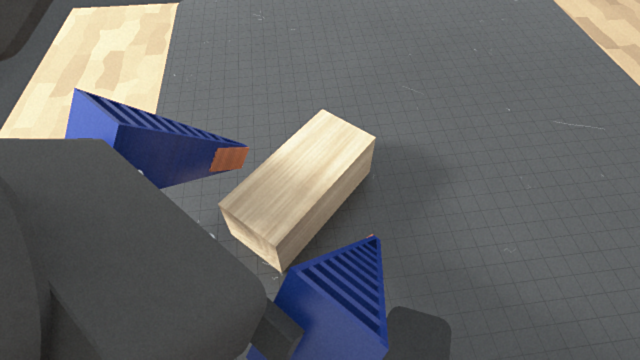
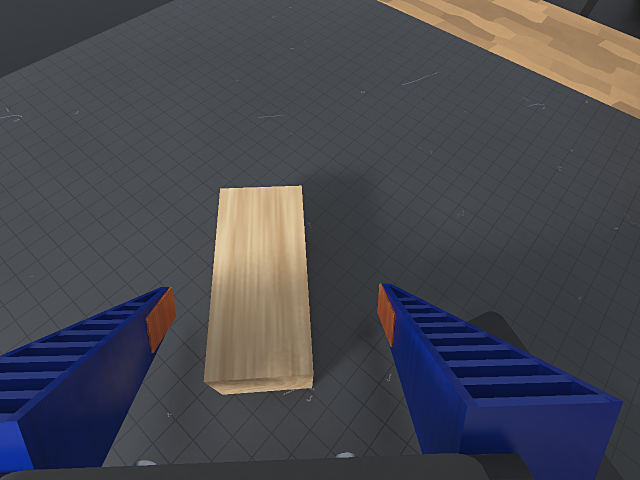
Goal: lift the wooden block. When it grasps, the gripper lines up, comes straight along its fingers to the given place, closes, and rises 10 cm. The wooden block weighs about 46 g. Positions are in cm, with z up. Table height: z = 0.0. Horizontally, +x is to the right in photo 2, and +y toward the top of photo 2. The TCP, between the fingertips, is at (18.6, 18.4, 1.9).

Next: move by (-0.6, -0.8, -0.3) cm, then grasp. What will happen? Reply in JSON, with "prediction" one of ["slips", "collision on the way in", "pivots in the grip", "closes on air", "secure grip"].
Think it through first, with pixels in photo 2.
Open fingertips: (156, 323) and (363, 318)
Their height above the table: 1.6 cm
Way in: clear.
The fingers overlap it by 2.6 cm from their tips.
Width at the pads: 3.4 cm
Once gripped, the pads press on it head-on.
Weight: about 46 g
Center of mass: (264, 284)
The pads can hold that.
Answer: {"prediction": "secure grip"}
